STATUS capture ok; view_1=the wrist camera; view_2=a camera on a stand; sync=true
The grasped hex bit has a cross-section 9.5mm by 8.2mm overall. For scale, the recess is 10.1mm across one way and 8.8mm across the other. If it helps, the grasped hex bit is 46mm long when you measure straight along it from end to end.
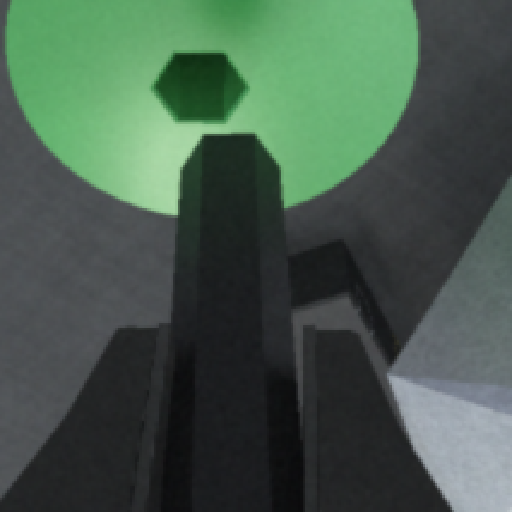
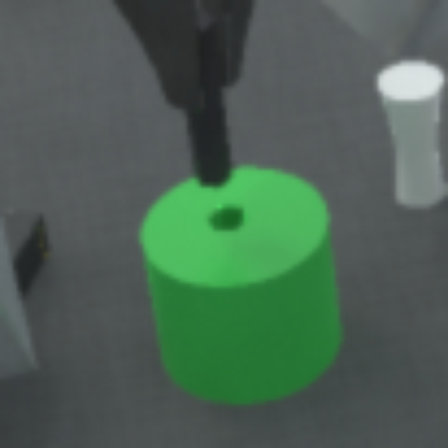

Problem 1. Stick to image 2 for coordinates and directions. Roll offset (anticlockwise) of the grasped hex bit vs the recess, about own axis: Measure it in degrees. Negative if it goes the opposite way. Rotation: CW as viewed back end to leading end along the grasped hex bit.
2
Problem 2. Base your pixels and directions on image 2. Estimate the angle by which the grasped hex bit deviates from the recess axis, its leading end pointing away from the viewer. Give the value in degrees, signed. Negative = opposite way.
1
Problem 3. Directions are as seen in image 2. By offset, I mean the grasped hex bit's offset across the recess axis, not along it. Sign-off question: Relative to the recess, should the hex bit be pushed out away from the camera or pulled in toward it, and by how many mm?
Out away from the camera, 3 mm
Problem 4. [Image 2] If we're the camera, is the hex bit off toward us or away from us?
toward us
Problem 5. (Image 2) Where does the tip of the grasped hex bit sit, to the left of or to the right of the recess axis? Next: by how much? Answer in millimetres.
2 mm left
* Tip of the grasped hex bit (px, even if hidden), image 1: x=230, y=164
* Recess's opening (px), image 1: x=200, y=88
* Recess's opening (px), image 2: x=227, y=217
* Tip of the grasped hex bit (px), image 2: x=213, y=178
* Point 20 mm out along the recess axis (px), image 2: x=218, y=150
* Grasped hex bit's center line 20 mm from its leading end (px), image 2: x=205, y=109
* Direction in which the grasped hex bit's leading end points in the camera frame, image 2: [0.07, 0.85, 0.53]
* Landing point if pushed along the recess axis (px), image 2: x=220, y=225
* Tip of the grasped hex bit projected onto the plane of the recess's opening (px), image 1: x=230, y=83
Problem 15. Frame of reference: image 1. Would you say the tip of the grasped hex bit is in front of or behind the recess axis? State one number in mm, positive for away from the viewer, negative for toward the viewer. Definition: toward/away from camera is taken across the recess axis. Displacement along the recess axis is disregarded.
-1
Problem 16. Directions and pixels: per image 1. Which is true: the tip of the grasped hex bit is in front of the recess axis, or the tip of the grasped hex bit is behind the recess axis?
In front
